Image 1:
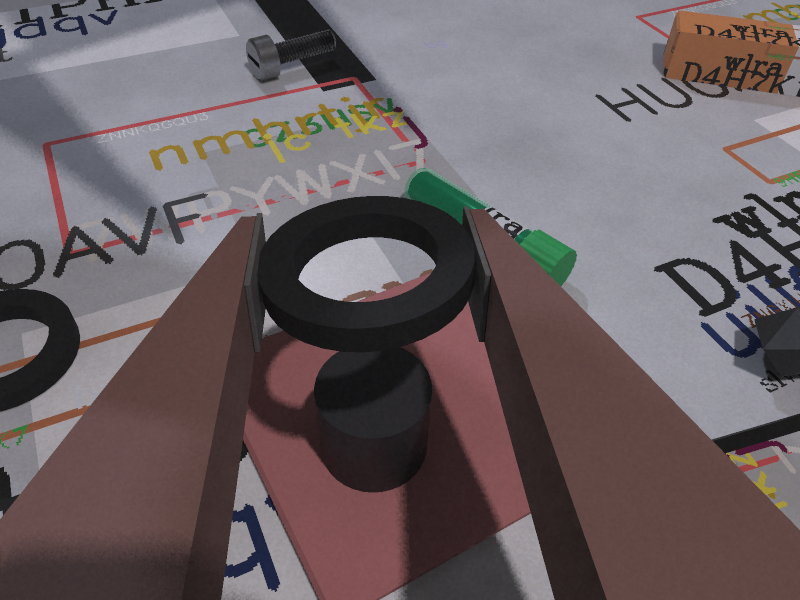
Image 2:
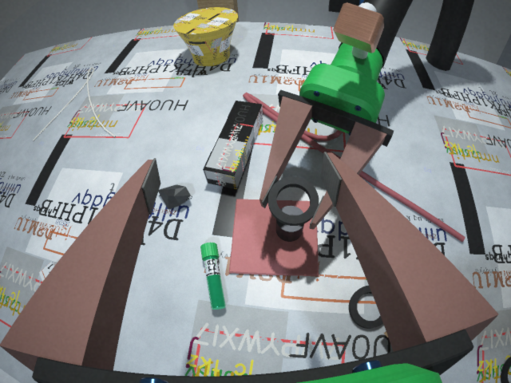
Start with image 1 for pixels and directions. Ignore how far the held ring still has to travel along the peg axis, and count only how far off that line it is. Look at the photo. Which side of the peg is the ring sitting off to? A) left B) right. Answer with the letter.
A
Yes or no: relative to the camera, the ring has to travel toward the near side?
Yes
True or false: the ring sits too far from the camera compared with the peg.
True
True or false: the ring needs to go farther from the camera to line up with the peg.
False
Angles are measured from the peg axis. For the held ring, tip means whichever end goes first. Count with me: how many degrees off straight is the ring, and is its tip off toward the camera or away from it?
6 degrees, toward the camera.
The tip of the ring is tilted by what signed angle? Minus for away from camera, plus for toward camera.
+6°
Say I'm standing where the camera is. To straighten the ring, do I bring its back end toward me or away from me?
Toward
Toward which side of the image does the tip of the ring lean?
Right
